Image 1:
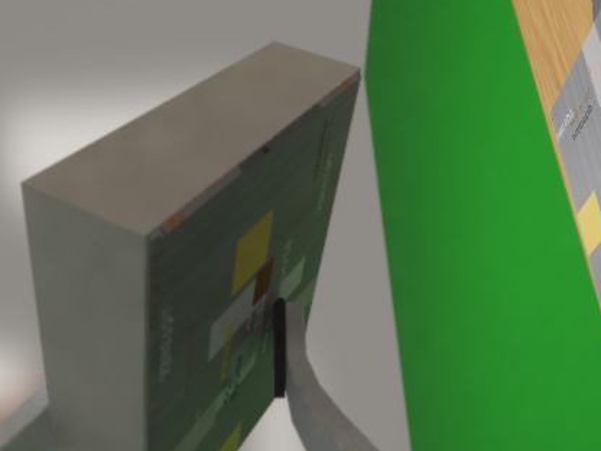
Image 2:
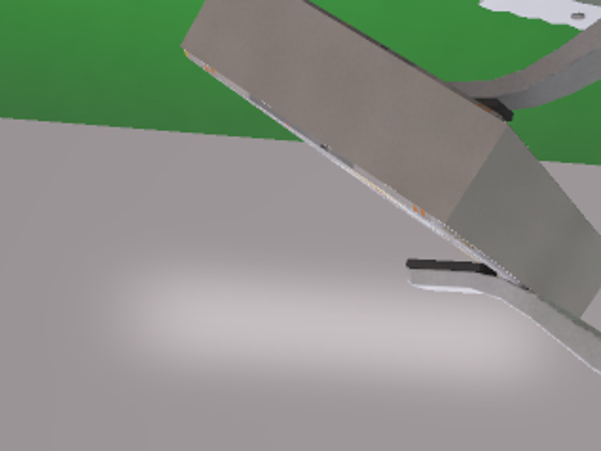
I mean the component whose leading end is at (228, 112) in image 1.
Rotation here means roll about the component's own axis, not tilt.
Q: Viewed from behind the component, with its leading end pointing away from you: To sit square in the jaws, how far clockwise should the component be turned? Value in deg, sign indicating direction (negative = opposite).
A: +27.9

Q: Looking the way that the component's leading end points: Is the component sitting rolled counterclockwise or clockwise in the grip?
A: counterclockwise

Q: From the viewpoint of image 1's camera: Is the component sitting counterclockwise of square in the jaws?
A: no

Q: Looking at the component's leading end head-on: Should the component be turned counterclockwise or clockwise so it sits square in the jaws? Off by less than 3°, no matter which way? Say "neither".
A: counterclockwise
